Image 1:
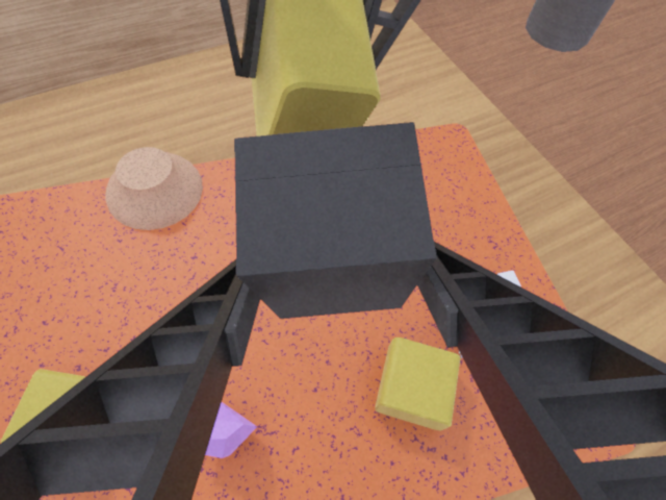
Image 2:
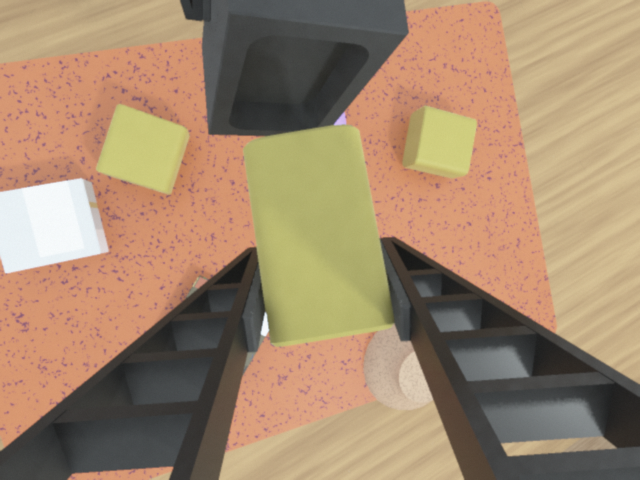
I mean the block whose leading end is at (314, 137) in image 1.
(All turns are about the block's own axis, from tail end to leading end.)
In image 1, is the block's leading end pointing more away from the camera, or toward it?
Toward
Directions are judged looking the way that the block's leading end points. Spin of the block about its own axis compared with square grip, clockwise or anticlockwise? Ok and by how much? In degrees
1° anticlockwise
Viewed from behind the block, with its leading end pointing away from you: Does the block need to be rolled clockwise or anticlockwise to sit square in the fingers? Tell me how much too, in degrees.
1° clockwise
